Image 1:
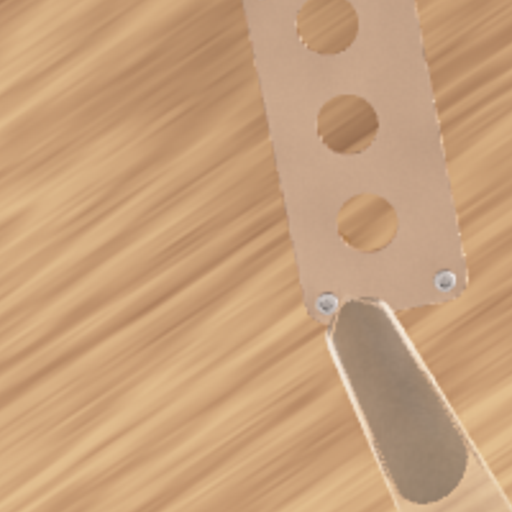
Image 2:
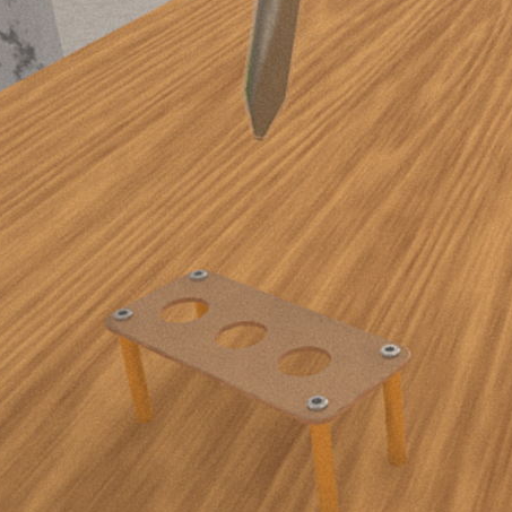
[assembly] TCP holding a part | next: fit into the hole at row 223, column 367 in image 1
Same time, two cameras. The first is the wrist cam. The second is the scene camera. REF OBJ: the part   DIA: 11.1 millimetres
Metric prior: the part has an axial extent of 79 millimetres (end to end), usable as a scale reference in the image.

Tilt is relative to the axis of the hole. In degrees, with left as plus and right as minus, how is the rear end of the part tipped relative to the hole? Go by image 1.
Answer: -17.4°
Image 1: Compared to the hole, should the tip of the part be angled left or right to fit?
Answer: Right.
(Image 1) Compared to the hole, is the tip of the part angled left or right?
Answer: Left.
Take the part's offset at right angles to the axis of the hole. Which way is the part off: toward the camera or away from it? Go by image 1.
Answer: Toward the camera, 8.6 mm.
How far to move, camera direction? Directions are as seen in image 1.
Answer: 8.6 mm away from the camera.
